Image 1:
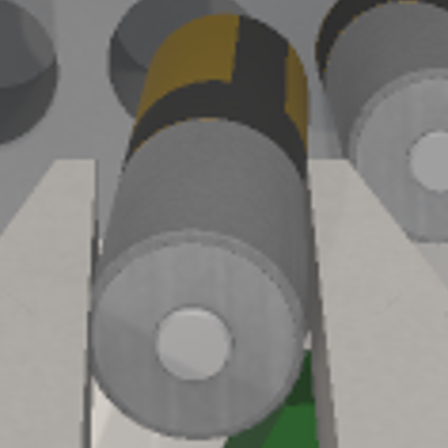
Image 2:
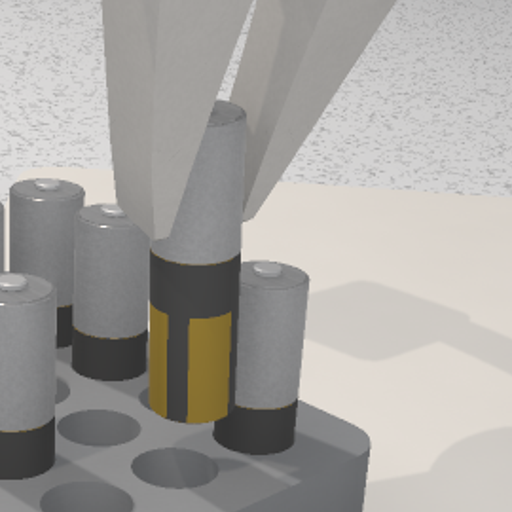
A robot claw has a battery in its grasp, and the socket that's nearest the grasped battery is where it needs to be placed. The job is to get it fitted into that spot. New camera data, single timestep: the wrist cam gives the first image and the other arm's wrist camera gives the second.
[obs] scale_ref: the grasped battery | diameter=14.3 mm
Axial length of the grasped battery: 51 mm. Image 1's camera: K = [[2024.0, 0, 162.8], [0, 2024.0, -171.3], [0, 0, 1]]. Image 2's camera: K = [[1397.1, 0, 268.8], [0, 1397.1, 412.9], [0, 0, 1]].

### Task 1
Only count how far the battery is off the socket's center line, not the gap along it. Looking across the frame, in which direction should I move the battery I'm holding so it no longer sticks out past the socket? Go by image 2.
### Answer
To the left.
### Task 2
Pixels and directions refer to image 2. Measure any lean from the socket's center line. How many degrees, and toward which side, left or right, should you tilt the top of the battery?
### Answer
2 degrees, right
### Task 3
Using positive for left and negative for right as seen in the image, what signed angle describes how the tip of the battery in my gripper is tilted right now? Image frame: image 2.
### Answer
-2°
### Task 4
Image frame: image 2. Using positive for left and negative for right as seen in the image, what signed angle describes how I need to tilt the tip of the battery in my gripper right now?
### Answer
2°
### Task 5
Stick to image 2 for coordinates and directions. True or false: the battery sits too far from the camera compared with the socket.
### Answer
True
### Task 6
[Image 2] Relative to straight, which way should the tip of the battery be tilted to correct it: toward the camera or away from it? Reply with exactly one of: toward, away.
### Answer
toward
